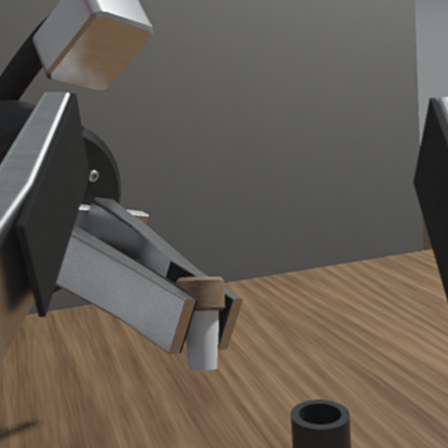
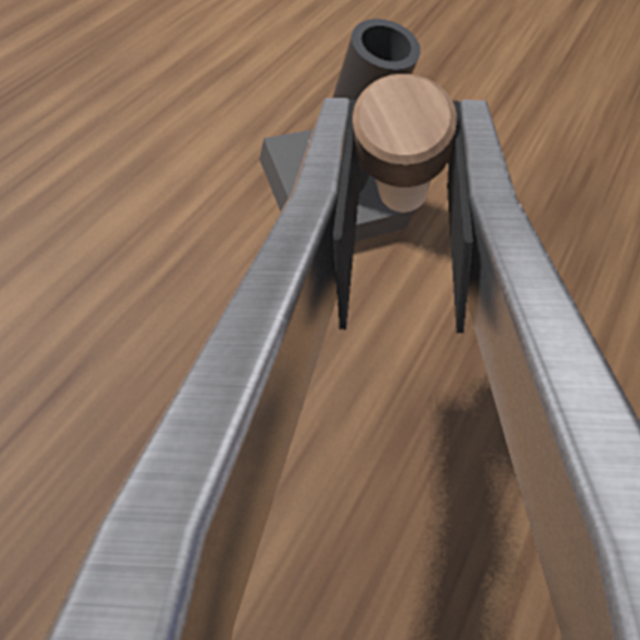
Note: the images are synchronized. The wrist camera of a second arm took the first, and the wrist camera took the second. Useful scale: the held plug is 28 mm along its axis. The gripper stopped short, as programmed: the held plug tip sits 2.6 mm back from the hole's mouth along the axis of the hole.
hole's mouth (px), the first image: (319, 413)
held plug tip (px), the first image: (202, 369)
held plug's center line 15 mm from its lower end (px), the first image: (201, 320)
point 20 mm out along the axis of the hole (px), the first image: (316, 344)
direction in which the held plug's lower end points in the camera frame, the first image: [0.03, 0.96, -0.26]
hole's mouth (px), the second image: (386, 43)
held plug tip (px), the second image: (403, 189)
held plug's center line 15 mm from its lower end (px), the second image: (403, 153)
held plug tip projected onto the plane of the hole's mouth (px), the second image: (399, 197)
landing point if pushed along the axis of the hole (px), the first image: (203, 377)

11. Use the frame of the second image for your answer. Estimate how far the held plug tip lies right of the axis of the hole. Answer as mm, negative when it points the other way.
14.6

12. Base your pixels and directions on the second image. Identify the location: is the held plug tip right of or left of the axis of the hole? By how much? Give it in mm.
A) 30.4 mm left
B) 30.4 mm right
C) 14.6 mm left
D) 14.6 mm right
D

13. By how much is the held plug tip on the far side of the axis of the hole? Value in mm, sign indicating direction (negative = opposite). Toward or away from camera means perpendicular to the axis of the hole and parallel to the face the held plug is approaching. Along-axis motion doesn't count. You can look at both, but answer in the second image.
-40.0

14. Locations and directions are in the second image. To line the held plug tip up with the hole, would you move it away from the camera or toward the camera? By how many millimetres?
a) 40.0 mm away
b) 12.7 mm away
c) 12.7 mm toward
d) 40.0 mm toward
a

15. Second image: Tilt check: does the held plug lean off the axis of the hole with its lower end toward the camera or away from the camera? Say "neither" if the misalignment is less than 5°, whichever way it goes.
away

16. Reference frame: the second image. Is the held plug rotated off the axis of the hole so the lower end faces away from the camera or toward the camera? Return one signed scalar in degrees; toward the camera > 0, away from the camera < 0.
-17

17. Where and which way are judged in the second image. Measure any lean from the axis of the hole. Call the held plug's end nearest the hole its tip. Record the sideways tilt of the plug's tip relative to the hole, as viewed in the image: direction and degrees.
Right, 11°

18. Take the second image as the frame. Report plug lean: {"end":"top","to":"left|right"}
{"end":"top","to":"left"}

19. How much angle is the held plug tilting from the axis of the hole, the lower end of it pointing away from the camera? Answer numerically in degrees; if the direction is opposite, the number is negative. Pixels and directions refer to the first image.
-20

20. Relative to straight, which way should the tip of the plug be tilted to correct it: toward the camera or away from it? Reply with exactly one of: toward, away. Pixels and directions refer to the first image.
away

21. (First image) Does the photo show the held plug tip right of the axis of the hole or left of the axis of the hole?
left

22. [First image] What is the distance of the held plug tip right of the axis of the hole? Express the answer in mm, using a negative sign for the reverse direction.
-34.0
